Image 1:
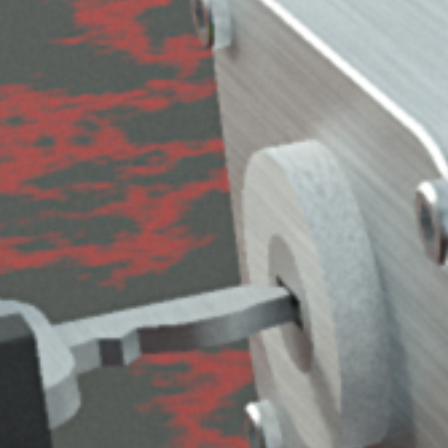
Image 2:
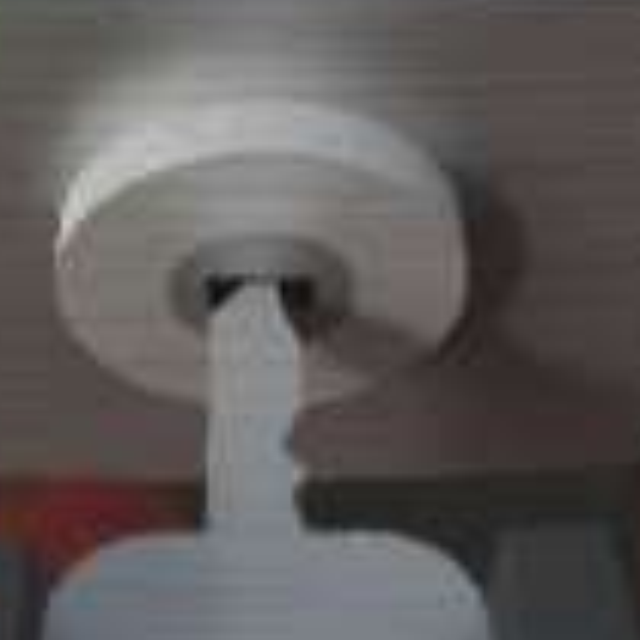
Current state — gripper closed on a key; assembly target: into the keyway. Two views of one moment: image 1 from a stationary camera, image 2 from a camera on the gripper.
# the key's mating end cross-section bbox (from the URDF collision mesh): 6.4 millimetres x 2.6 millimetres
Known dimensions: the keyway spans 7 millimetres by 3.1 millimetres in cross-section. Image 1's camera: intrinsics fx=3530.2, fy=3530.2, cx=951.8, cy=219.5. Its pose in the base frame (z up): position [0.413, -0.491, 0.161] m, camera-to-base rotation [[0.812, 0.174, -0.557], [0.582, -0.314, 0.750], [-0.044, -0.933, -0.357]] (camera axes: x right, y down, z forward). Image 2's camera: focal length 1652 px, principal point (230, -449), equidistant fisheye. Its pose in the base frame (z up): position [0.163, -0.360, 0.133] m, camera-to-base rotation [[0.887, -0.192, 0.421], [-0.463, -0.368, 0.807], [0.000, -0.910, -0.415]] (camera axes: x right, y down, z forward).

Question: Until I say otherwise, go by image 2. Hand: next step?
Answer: It's lined up and straight, so push it straight in.
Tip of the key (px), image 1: (288, 304)
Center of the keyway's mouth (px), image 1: (290, 303)
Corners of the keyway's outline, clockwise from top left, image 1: (276, 274), (300, 299), (304, 333), (280, 307)
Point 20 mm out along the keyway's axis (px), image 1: (61, 353)
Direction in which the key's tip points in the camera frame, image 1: [0.89, -0.20, 0.41]
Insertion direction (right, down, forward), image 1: [0.89, -0.20, 0.41]
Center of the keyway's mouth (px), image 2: (261, 292)
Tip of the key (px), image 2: (260, 294)
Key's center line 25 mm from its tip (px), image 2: (265, 622)
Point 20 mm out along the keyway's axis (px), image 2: (266, 547)
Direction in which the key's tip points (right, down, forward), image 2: [0.00, -0.42, 0.91]
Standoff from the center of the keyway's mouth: 0.1 mm
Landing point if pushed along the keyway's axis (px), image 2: (260, 292)
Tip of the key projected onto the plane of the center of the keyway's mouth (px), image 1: (290, 303)
